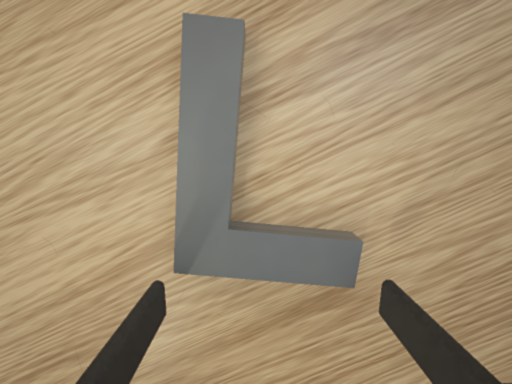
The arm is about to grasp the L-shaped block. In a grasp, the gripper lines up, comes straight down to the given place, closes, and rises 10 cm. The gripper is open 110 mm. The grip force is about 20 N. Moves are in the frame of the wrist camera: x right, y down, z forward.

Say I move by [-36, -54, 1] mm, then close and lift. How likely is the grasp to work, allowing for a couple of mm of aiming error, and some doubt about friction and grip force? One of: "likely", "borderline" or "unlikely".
borderline
